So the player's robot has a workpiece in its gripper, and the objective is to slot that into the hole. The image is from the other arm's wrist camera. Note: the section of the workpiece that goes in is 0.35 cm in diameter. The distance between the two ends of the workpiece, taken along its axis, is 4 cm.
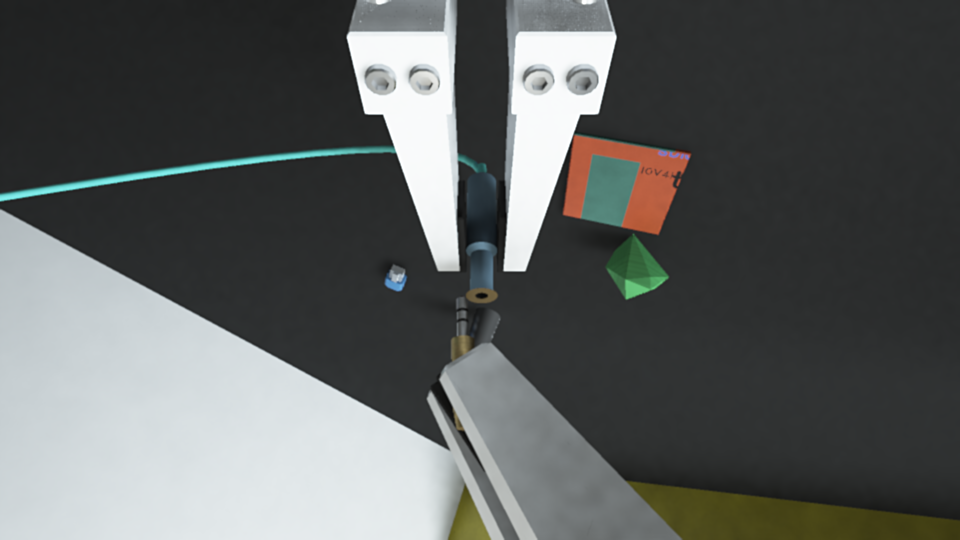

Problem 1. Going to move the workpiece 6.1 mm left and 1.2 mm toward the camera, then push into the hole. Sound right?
Not yet. That move goes the wrong way. Swing the workpiece's tail end 2° left, pivoting on its tip. Shift the workpiece 6.1 mm right and 1.2 mm toward the camera. Then push it straight in.
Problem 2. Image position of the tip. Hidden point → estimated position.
(462, 297)
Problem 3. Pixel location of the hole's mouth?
(481, 295)
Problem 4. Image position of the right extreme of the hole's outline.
(488, 295)
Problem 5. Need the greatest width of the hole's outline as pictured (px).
13
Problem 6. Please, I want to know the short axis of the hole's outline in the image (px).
6
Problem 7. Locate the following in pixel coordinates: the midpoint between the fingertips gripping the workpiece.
(454, 368)
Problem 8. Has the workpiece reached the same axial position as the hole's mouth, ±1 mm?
yes
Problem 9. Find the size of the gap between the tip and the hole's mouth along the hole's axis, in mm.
0.2
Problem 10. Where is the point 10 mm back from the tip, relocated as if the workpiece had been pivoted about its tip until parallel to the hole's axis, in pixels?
(461, 326)
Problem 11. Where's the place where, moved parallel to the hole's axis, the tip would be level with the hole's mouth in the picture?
(462, 297)
